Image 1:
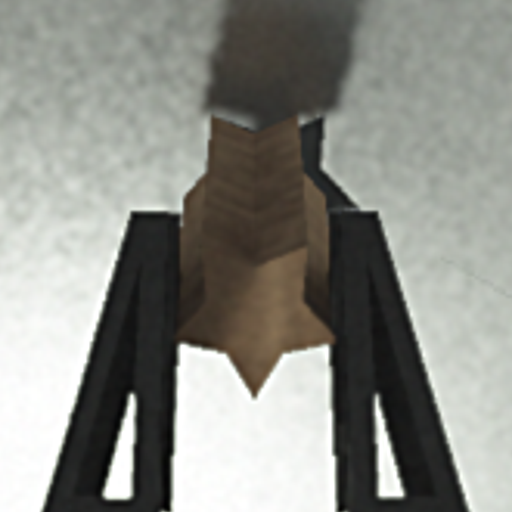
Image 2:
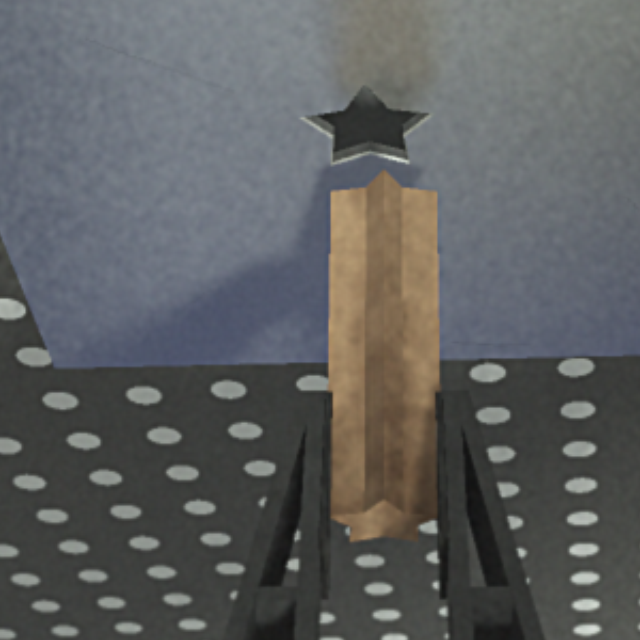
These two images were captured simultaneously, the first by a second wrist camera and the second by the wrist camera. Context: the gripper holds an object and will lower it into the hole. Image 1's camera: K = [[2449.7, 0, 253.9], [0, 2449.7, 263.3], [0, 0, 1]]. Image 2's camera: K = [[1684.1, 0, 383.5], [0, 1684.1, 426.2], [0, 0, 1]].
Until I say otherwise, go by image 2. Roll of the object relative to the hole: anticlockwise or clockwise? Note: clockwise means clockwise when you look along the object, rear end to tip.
clockwise

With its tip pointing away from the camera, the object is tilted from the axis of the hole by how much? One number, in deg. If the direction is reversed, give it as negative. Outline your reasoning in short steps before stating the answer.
If it were straight, the object would be seen about 54° from end-on
It's seen about 56° from end-on
Its rear end leans 56 - 54 = 2° further from the camera, so its tip points nearer to the camera
So: -2

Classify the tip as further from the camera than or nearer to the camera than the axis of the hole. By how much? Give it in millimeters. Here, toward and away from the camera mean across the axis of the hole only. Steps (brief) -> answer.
Image 2: tip at (384, 201), hole at (367, 129)
Image 1: tip at (254, 173), hole at (275, 185)
Let g be the gap along the axis, d the offset away from image 2's camera, and s the offset to the right in image 2
s ≈ 1.8 mm
In image 2 it looks 7.9 mm out along the axis: 0.78 g + 0.63 d = 7.9
In image 1 it looks -1.0 mm out along the axis: 0.3 g - 0.95 d - 0.02 s = -1.0
Solving: g = 7.4 mm, d = 3.4 mm
So: 3.4 mm further

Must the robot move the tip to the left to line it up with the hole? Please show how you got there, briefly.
Tip at (384, 201), hole at (367, 129)
Gap along the axis ≈ 7.4 mm
Pushed straight in, it lands at (383, 148)
Its miss has a component of 15.8 px to the right
Scale that way ≈ 8.77 px/mm
Offset = 15.8 / 8.77 = 1.8 mm
So: yes
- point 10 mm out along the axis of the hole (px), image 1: (275, 221)
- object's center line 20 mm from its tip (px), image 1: (254, 238)
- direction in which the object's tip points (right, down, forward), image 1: [0.00, -0.28, 0.96]
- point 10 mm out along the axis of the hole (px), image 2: (367, 201)
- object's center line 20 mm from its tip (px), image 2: (384, 357)
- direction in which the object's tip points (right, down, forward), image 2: [0.00, -0.90, 0.44]
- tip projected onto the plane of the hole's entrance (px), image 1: (254, 148)

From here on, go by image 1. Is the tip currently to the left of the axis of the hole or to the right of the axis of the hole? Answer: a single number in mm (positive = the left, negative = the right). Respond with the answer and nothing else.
1.8
